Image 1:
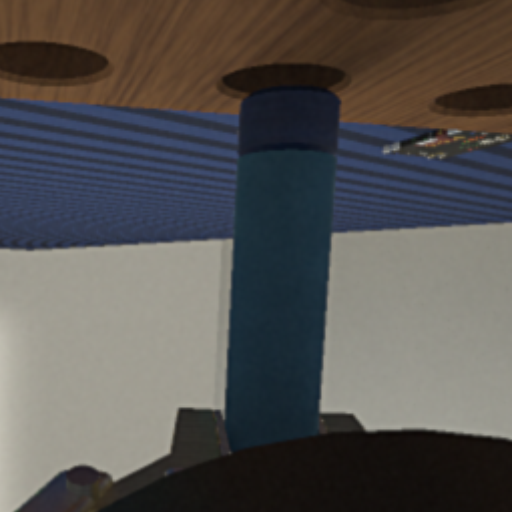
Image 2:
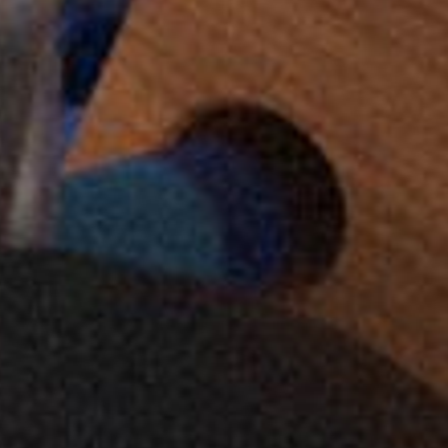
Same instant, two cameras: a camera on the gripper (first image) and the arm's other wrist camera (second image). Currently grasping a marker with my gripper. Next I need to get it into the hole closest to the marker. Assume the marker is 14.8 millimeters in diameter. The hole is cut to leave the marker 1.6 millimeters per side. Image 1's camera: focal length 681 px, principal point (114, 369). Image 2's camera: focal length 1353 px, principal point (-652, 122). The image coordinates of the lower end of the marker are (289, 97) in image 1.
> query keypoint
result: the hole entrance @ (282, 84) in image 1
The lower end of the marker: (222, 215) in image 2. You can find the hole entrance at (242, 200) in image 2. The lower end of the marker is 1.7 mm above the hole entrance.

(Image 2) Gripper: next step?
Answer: It's lined up and straight, so slide it straight in.
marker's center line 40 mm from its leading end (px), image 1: (274, 360)
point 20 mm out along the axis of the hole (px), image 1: (274, 220)
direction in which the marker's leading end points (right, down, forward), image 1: [0.03, -0.99, -0.12]
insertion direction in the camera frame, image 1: [0.03, -0.99, -0.12]
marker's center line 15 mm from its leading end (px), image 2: (97, 248)
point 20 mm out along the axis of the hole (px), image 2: (74, 244)
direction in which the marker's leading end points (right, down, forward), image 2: [0.94, -0.18, 0.28]
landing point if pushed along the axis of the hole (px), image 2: (236, 211)
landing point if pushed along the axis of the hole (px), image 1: (290, 85)
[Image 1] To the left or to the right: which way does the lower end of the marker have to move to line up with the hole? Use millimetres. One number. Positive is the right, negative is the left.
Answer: -1
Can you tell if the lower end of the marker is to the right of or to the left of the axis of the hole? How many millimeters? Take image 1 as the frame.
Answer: right, 1 mm
